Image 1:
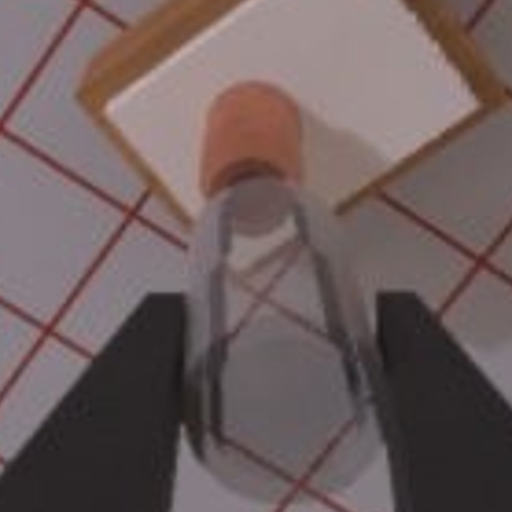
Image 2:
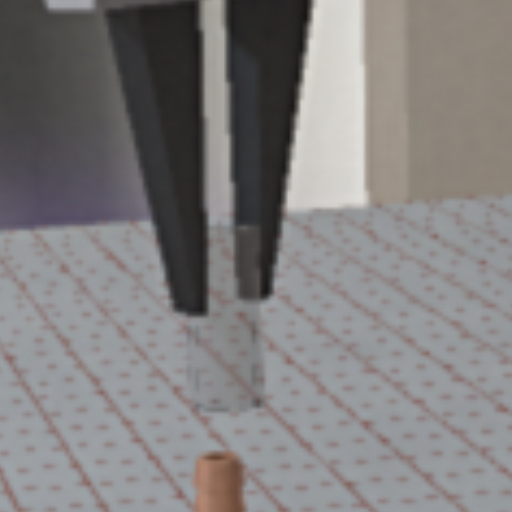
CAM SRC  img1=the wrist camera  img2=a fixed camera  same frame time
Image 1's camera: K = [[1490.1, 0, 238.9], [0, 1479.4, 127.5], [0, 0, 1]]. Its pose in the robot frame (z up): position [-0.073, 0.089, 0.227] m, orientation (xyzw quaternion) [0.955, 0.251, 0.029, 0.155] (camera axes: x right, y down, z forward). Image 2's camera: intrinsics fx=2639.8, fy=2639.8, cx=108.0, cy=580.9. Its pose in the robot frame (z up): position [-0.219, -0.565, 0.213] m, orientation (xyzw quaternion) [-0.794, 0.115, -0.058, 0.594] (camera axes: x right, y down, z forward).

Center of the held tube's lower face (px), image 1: x=266, y=252
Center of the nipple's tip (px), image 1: x=250, y=198
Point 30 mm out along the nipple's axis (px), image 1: x=246, y=301
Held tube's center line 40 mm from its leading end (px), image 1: x=285, y=397
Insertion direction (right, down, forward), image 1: [0.02, -0.31, 0.95]
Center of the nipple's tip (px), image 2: x=218, y=456
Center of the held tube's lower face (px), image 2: x=228, y=405
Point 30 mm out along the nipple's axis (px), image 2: x=214, y=335
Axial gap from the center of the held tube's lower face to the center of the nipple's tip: 12.5 mm
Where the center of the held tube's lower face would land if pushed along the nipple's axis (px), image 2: x=229, y=456
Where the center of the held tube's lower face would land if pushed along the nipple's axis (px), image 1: x=267, y=212

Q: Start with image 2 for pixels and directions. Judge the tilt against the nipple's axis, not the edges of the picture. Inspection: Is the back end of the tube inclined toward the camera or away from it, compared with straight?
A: The back end is inclined 4.8° away from the camera.

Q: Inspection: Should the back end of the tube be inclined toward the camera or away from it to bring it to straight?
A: The back end should be inclined 4.8° toward the camera.

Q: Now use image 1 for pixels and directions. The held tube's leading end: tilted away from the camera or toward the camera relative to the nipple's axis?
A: Away

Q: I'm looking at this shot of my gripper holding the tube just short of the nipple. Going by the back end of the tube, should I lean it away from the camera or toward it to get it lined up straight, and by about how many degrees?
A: Away from the camera, 4.2°

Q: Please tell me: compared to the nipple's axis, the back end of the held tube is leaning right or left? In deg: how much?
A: Right, 2.6°

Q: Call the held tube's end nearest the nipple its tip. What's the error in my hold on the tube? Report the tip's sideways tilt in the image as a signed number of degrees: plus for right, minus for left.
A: -2.6°
